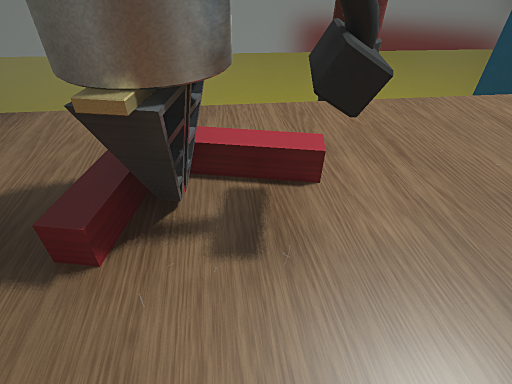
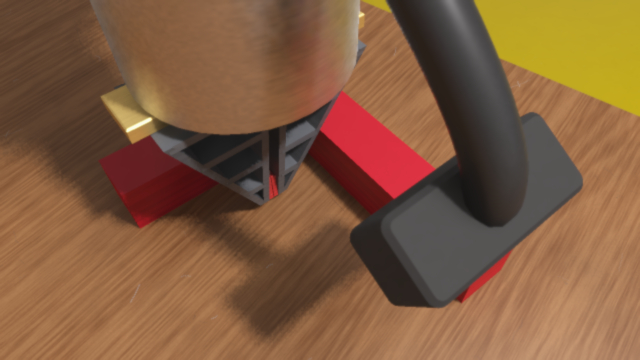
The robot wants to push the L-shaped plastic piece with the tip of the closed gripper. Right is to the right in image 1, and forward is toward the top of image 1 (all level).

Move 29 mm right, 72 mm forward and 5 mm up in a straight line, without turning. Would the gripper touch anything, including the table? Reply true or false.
true
